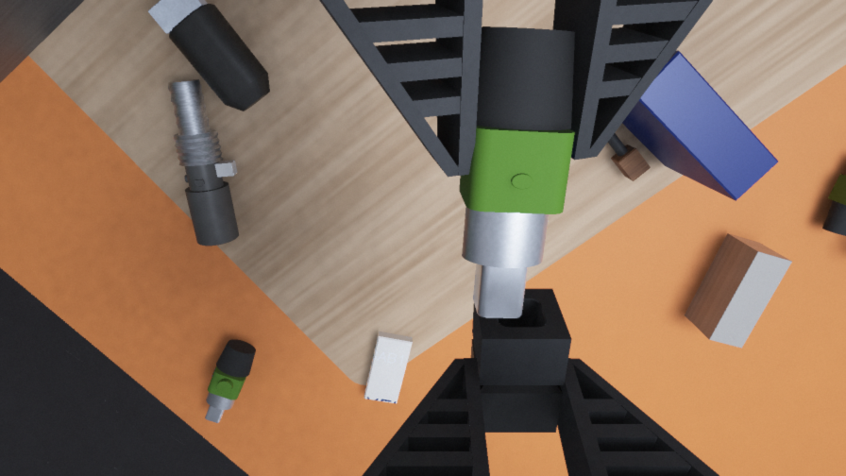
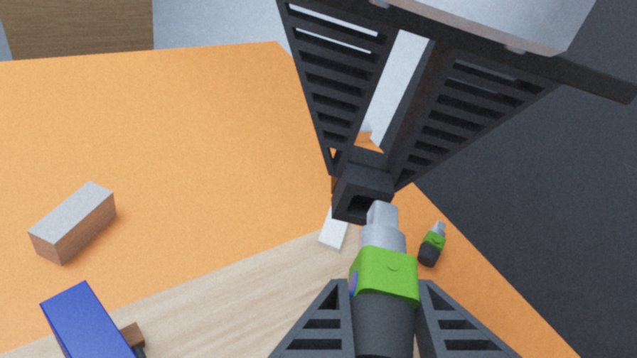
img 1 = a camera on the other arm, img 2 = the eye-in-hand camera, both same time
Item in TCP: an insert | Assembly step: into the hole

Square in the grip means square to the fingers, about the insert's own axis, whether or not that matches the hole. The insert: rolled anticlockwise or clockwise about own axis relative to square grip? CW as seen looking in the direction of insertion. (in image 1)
clockwise
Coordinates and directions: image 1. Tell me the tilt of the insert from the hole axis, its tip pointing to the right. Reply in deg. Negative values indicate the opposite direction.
-1
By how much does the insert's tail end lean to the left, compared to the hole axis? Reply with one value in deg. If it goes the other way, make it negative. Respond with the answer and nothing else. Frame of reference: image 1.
-1
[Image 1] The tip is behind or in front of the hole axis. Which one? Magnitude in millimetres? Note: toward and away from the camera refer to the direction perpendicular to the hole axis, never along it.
in front, 4 mm
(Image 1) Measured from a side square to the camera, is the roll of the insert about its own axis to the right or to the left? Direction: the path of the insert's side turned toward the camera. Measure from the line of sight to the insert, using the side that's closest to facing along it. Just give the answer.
right
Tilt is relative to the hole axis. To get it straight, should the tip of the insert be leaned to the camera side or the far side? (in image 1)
Lean it 9° to the far side.
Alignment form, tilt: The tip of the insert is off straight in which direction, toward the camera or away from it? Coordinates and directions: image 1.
The tip is off straight by 9° toward the camera.
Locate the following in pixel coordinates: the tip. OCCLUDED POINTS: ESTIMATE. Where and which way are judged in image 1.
[496, 308]
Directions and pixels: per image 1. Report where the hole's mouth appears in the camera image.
[519, 312]
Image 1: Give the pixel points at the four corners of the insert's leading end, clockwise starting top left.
[471, 297], [513, 298], [523, 319], [477, 317]
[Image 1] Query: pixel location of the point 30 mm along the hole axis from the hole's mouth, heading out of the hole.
[536, 151]
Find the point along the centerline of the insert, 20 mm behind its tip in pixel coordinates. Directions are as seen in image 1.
[508, 194]
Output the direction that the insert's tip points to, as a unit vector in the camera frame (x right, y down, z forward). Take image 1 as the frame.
[-0.05, 0.94, 0.33]
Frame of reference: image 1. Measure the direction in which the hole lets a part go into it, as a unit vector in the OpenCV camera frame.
[0.00, 0.88, 0.48]
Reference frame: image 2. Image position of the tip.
[382, 210]
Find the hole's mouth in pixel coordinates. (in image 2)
[362, 207]
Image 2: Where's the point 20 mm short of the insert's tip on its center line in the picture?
[382, 268]
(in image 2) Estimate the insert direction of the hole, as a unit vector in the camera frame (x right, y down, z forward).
[0.02, -0.60, 0.80]
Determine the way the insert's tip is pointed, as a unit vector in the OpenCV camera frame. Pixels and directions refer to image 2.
[0.12, -0.70, 0.71]
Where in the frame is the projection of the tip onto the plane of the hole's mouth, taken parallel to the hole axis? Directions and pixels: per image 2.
[381, 203]
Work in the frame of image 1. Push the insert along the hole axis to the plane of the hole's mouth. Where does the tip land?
[495, 323]
